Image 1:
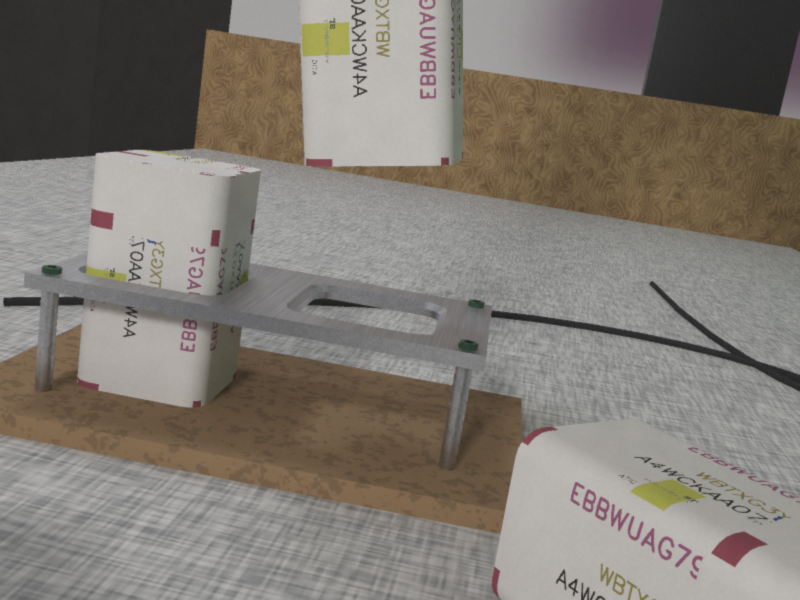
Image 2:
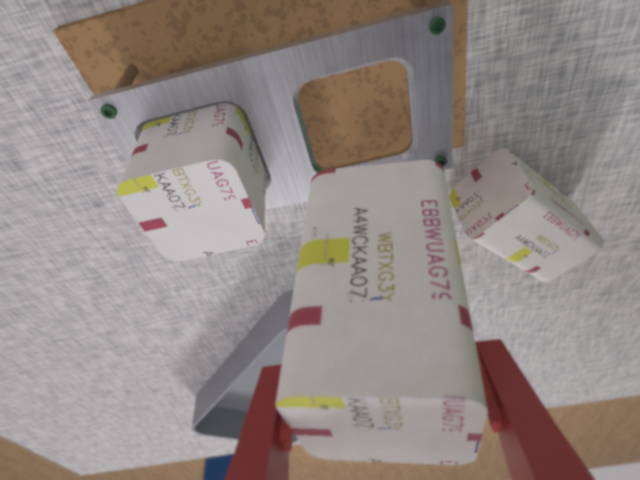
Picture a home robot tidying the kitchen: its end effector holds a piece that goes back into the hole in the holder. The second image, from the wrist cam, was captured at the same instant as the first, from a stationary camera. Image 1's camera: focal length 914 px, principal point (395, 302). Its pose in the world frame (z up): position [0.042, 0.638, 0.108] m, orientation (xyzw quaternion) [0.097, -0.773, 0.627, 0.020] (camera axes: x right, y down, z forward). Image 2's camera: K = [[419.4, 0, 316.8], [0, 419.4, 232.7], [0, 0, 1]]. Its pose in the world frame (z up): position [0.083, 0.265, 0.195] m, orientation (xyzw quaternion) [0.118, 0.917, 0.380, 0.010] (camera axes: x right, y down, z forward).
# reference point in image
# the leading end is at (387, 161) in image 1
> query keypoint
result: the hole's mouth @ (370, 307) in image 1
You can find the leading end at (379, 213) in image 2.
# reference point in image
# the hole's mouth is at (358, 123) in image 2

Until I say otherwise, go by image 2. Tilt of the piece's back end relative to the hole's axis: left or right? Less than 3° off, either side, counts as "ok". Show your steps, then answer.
Leading end at (379, 213)
50 mm back along its center line: (381, 346)
If it were straight, that would be at (414, 342)
The difference has a component of 32.4 px left
At about 3.86 px/mm, that's 32.4 / 3.86 = 8.4 mm
Its back end leans asin(8.4 / 50) = 10° that way, so its leading end points right
=> Left
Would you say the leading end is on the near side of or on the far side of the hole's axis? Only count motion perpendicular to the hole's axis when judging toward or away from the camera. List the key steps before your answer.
Image 2: leading end at (379, 213), hole at (358, 123)
Image 1: leading end at (387, 161), hole at (370, 307)
Let g be the gap along the axis, d the offset away from image 2's camera, and s the offset to the right in image 2
s ≈ -1.2 mm
In image 2 it looks 31.1 mm out along the axis: 0.52 g + 0.85 d + 0.01 s = 31.1
In image 1 it looks 43.5 mm out along the axis: 0.97 g - 0.22 d - 0.01 s = 43.5
Solving: g = 46.7 mm, d = 8.1 mm
=> Far side
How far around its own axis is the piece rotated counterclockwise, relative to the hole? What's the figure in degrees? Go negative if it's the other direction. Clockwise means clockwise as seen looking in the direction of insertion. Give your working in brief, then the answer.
Across its leading end, its midline runs from (319, 218) to (444, 208)
Matched to the hole, that would run from (319, 219) to (444, 207)
So it's rolled about 2° clockwise
=> -2
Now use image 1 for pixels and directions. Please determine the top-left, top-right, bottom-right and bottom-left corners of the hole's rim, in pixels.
(288, 309), (318, 283), (442, 305), (431, 335)
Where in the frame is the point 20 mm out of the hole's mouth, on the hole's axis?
(379, 245)
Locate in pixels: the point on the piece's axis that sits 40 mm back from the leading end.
(384, 21)
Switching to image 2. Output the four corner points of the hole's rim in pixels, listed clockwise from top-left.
(294, 87), (407, 58), (414, 154), (319, 176)
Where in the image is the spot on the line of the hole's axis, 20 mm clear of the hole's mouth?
(366, 150)
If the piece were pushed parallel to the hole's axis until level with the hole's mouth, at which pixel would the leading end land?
(360, 140)
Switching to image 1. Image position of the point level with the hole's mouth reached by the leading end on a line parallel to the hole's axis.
(364, 312)
